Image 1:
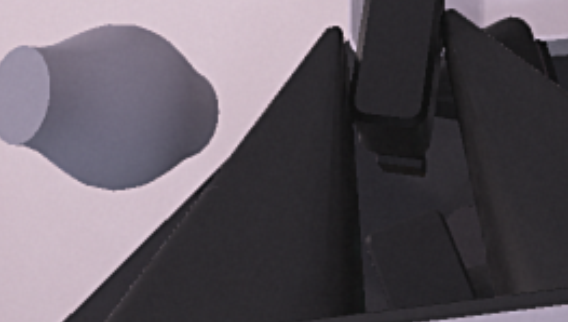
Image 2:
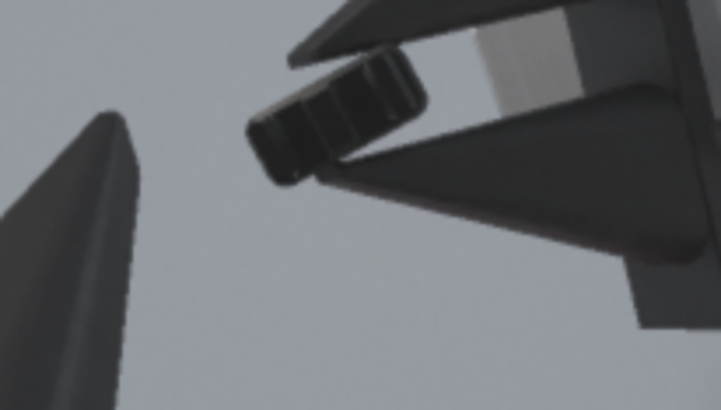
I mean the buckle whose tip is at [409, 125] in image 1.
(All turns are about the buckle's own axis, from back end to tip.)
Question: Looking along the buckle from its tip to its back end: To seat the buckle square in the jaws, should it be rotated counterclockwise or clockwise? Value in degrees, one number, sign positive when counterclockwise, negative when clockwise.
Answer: -15
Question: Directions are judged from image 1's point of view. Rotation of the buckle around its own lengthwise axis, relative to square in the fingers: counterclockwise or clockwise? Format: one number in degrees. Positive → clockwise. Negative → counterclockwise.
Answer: 15
